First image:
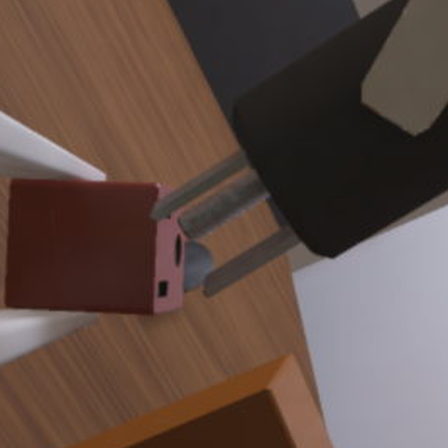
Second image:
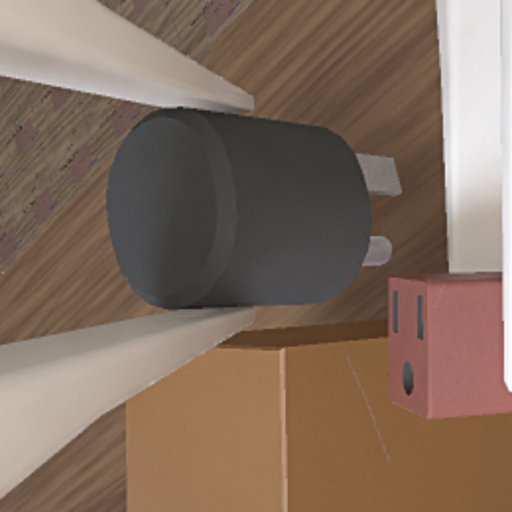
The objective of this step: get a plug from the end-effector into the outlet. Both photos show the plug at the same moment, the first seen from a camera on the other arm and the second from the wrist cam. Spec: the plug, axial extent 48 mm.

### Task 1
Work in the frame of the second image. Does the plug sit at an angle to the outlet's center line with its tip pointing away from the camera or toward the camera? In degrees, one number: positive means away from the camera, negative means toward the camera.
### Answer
+33
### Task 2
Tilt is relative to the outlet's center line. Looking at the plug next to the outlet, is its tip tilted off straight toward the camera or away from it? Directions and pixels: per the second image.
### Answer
Its tip is tilted off away from the camera.
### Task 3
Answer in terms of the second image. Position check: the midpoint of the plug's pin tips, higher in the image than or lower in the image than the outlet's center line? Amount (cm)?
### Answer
2.18 cm higher
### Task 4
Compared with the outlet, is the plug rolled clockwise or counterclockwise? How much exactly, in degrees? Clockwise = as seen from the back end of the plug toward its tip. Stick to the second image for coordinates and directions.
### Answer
19° counterclockwise
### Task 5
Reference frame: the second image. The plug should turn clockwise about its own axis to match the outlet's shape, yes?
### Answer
yes
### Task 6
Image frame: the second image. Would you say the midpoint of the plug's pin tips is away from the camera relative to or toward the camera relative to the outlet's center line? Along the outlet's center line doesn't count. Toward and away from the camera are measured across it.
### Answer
toward
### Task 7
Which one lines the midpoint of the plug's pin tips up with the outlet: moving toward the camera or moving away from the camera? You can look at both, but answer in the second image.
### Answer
away
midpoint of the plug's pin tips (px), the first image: [182, 241]
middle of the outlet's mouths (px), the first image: [171, 249]
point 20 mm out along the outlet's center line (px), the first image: [291, 254]
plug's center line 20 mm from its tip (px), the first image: [301, 167]
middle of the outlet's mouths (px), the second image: [407, 344]
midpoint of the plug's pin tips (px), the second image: [374, 217]
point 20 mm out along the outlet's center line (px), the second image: [295, 350]
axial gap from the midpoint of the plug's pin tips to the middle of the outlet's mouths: 0.62 cm
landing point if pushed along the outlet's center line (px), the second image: [408, 217]
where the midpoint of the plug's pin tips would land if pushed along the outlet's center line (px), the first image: [139, 239]
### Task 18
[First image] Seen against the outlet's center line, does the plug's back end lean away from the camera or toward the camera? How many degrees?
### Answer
3° toward
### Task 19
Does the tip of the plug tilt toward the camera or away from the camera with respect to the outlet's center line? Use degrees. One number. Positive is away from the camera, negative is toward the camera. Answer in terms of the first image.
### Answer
+3
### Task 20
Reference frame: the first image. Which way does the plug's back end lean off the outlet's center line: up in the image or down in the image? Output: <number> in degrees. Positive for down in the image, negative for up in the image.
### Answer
-33
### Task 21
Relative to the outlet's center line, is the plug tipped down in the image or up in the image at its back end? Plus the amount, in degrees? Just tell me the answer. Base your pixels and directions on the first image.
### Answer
33° up
